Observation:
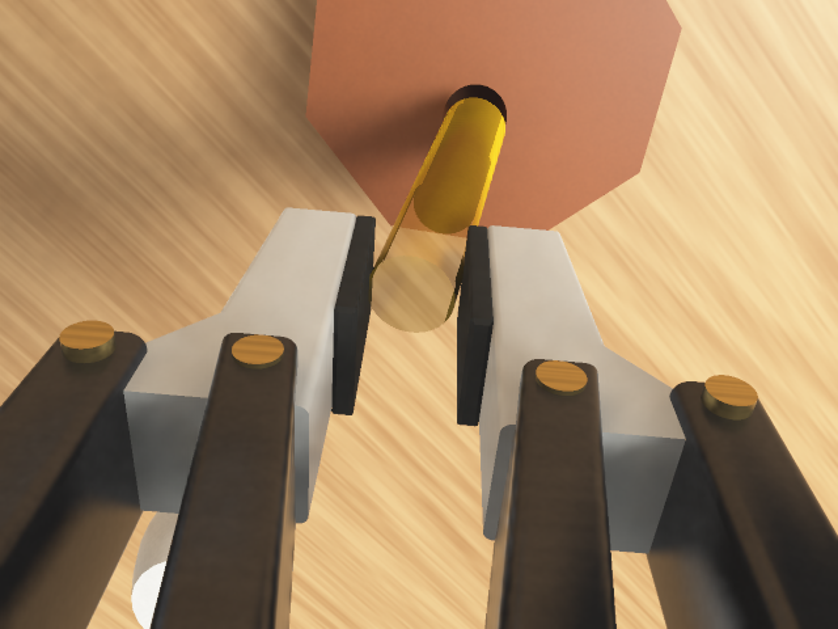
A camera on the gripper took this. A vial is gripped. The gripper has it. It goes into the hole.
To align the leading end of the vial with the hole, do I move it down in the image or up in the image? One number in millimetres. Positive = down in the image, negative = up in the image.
-0.2

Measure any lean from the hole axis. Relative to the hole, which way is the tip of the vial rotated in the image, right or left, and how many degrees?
Right, 9 degrees

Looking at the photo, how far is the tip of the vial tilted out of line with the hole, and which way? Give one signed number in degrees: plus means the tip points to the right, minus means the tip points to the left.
9°

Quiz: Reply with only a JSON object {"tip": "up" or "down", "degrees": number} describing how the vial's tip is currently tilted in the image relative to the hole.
{"tip": "up", "degrees": 7}

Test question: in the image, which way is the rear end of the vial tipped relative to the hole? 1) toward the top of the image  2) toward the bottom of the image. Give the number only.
2
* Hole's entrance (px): [475, 116]
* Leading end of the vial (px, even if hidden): [475, 126]
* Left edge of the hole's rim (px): [443, 116]
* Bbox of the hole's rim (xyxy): [443, 84, 506, 148]
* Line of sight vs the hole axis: 13 degrees
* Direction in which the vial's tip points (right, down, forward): [0.19, -0.55, 0.81]

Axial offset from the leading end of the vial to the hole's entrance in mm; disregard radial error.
Hard to tell from nearly end-on: probably 0 to 17 mm. A look from the side would settle it.
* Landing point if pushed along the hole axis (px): [474, 117]
